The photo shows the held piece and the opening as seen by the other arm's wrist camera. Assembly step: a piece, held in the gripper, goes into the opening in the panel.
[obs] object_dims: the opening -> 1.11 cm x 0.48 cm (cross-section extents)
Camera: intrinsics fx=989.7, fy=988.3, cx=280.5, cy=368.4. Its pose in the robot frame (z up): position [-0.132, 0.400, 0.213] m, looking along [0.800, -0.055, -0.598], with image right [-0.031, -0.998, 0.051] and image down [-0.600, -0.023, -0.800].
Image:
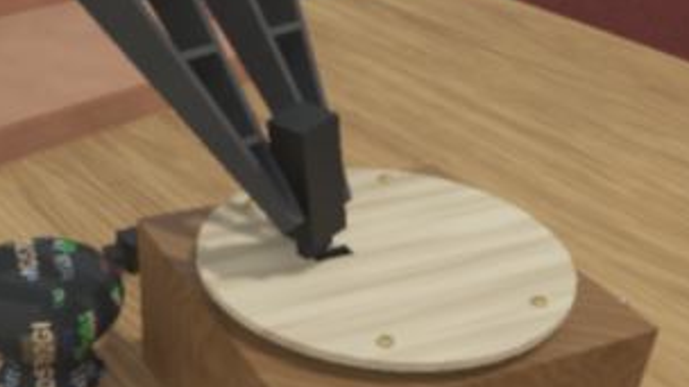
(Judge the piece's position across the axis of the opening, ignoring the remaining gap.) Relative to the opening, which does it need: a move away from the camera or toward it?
away
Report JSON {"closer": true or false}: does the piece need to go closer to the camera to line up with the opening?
{"closer": false}
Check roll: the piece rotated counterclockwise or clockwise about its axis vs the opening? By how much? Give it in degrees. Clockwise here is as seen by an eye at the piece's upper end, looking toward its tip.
Hard to tell from this view: probably between 0° and 29° counterclockwise. A closer look or another angle would help.
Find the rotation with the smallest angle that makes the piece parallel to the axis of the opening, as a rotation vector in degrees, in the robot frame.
[9, 4, 0]
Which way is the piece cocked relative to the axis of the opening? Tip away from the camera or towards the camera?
away
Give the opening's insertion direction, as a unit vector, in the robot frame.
[0.00, 0.00, -1.00]
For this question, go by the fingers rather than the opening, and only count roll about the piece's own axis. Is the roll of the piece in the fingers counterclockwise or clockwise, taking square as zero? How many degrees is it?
Hard to tell from this view: somewhere between 21° clockwise and 7° counterclockwise. A closer look or another angle would help.
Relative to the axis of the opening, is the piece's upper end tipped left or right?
left
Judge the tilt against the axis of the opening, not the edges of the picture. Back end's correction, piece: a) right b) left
a
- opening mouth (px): [331, 252]
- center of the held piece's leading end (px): [315, 250]
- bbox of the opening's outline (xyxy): [309, 245, 352, 260]
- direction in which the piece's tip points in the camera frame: [0.11, 0.75, 0.65]
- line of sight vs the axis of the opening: 60°
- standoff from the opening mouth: 2.3 mm
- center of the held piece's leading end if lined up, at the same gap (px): [331, 245]
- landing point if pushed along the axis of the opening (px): [315, 257]
